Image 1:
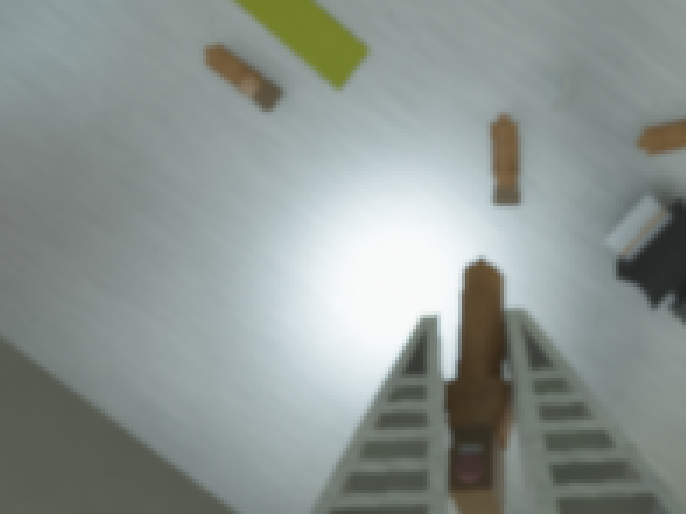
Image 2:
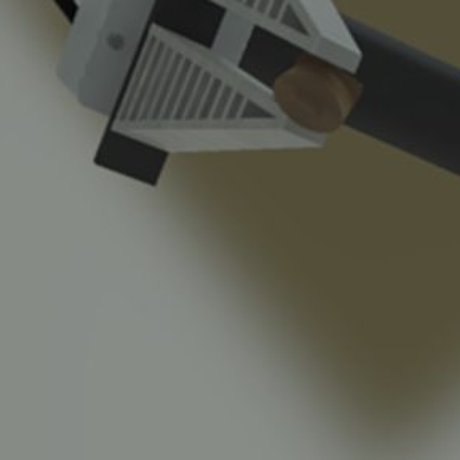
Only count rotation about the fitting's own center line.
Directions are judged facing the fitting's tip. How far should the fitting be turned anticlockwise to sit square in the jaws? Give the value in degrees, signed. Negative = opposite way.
10

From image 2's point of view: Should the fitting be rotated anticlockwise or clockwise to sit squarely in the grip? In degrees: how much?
10° anticlockwise
